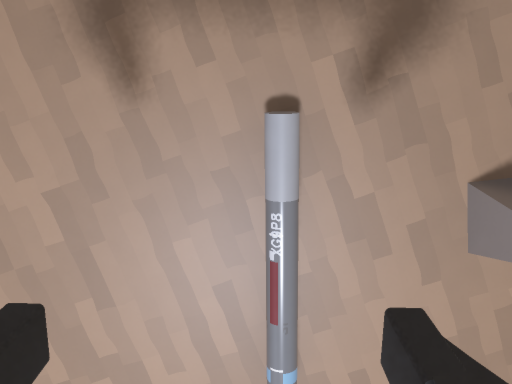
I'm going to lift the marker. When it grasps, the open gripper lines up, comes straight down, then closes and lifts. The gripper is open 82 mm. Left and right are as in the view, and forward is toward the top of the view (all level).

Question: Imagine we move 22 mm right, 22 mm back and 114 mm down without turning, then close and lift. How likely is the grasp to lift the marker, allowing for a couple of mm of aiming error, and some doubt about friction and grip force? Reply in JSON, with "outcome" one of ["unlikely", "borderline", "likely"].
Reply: {"outcome": "borderline"}

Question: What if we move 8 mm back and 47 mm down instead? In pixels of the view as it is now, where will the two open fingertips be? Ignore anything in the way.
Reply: [107, 282] and [346, 285]

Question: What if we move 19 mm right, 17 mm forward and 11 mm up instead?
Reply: [106, 287] and [489, 292]

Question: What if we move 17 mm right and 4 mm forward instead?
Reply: [114, 317] and [451, 321]

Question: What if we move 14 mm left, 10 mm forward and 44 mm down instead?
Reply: [58, 236] and [306, 239]
